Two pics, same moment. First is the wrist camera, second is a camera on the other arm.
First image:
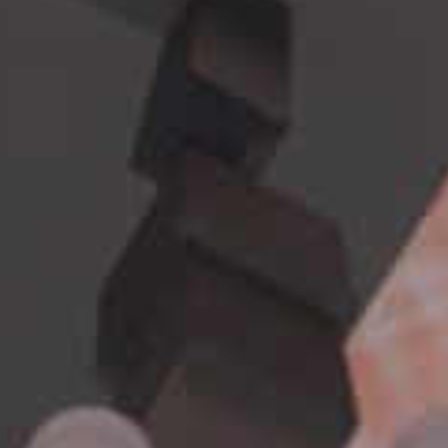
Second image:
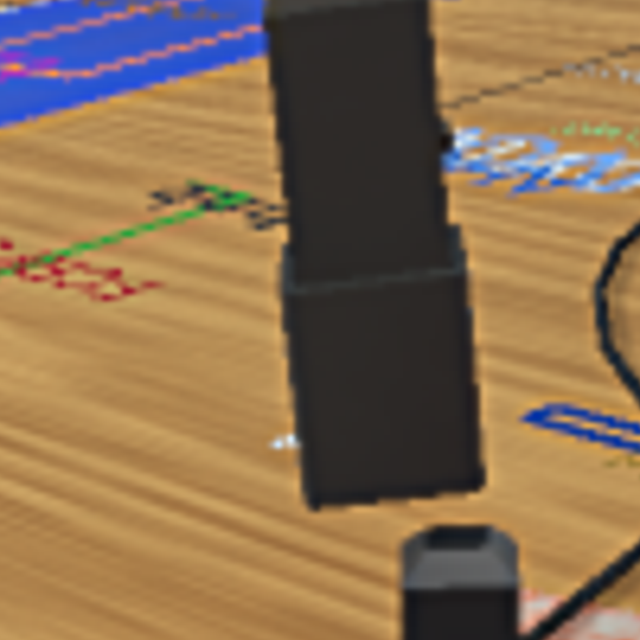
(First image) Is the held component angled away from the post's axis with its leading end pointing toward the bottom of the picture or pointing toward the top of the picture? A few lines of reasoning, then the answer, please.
Leading end at (221,263)
20 mm back along its center line: (229,376)
If it were straight, that would be at (210,365)
The difference has a component of 10.7 px toward the bottom of the picture
At about 17.75 px/mm, that's 10.7 / 17.75 = 0.6 mm
Its rear end leans asin(0.6 / 20) = 2° that way, so its leading end points toward the top of the picture
Answer: Up
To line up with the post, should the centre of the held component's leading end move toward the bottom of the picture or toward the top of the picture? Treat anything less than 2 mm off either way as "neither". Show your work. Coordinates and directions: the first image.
Leading end at (221,263), post at (208,154)
Gap along the axis ≈ 2.8 mm
Pushed straight on, it lands at (223,251)
Its miss has a component of 97.4 px toward the bottom of the picture
Scale that way ≈ 15.4 px/mm
Offset = 97.4 / 15.4 = 6.3 mm
Answer: Up
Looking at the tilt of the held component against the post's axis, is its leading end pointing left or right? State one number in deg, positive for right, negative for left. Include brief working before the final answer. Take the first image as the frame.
Leading end at (221,263)
20 mm back along its center line: (229,376)
If it were straight, that would be at (210,365)
The difference has a component of 18.9 px right
At about 18.3 px/mm, that's 18.9 / 18.3 = 1.0 mm
Its rear end leans asin(1.0 / 20) = 3° that way, so its leading end points left
Answer: -3
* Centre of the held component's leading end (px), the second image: (393,471)
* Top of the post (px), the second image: (458,537)
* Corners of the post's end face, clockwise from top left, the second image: (426,526), (489,524), (491,548), (426,550)
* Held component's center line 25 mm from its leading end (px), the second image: (354,89)
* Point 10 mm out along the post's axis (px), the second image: (454,388)
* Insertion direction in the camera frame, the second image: [0.09, 0.89, 0.45]
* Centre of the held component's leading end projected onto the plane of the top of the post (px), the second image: (394,511)
